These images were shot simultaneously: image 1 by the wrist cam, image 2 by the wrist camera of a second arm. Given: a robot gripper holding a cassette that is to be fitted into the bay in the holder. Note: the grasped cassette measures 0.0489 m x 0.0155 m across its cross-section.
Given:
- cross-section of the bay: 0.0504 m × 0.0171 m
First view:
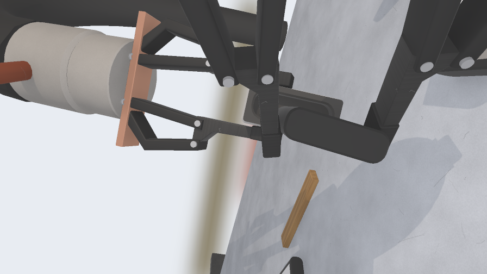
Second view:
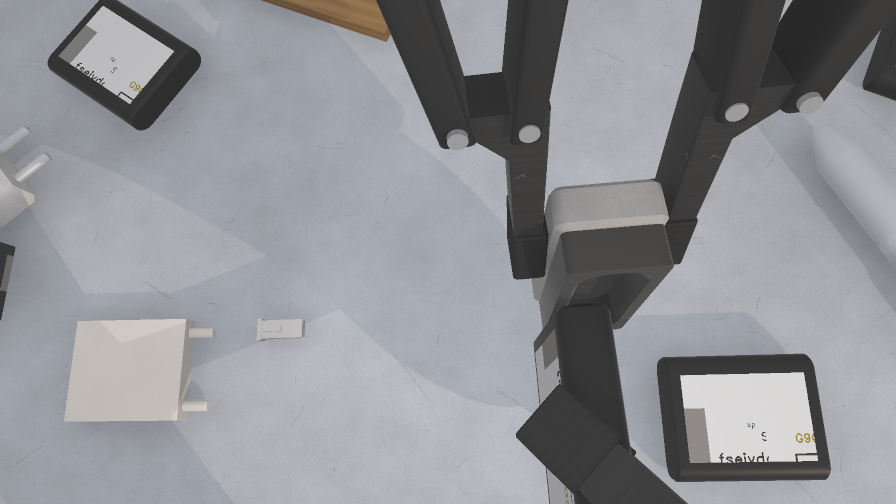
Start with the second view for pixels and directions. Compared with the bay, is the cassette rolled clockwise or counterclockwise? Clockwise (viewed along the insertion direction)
clockwise
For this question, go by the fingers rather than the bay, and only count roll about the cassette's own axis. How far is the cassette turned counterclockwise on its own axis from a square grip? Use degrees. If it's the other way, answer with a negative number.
-21
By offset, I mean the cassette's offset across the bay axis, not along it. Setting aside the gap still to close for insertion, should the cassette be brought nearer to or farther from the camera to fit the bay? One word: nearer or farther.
nearer
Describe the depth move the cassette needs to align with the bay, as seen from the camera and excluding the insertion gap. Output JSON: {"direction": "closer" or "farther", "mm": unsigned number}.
{"direction": "closer", "mm": 11.6}
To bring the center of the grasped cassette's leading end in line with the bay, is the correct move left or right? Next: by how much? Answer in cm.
0.99 cm right
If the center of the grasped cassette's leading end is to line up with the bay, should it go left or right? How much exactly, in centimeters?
0.99 cm right
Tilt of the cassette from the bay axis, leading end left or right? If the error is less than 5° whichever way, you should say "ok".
ok
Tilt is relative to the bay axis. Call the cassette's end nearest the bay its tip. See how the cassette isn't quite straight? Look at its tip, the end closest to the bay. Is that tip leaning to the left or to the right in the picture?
Right
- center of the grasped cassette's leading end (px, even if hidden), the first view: (311, 126)
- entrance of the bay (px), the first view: (292, 110)
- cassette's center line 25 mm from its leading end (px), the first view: (320, 129)
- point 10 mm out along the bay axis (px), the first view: (295, 110)
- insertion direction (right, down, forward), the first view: [0.03, -0.07, 1.00]
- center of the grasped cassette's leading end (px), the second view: (567, 324)
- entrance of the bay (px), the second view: (598, 305)
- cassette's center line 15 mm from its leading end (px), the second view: (573, 373)
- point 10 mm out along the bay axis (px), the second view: (604, 339)
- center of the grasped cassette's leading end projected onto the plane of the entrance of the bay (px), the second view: (566, 320)
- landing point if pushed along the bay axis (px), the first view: (310, 126)
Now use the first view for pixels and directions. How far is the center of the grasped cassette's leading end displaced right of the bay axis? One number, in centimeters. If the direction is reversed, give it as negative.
1.14
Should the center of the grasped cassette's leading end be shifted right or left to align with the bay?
left
